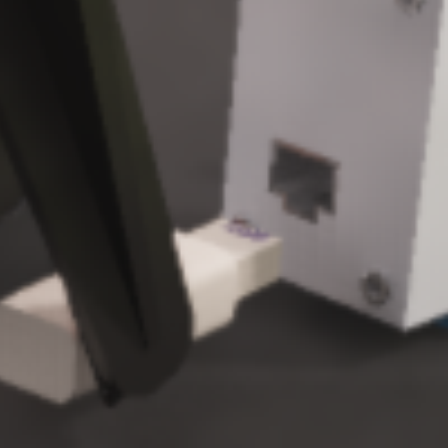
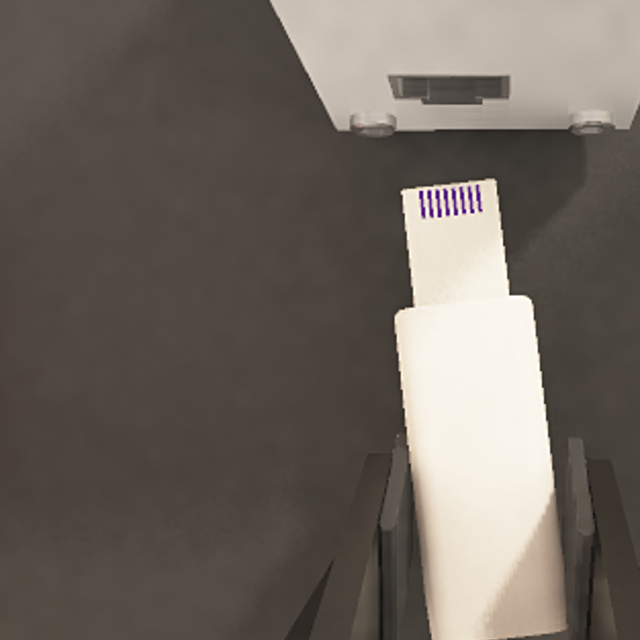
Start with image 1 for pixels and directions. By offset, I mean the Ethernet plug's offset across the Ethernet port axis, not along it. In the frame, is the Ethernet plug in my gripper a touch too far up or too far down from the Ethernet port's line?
down
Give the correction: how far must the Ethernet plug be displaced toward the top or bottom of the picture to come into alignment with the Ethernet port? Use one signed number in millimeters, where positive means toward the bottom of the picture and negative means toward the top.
-7.6 mm
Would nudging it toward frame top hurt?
No
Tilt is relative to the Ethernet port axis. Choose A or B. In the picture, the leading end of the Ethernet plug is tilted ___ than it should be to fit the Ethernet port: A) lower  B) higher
B
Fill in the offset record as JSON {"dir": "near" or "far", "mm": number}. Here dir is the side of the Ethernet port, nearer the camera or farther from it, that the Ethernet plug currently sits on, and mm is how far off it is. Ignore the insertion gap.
{"dir": "far", "mm": 5.4}
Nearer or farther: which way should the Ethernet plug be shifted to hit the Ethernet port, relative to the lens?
Nearer
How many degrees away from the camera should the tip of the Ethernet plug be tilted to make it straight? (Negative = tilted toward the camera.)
-6°
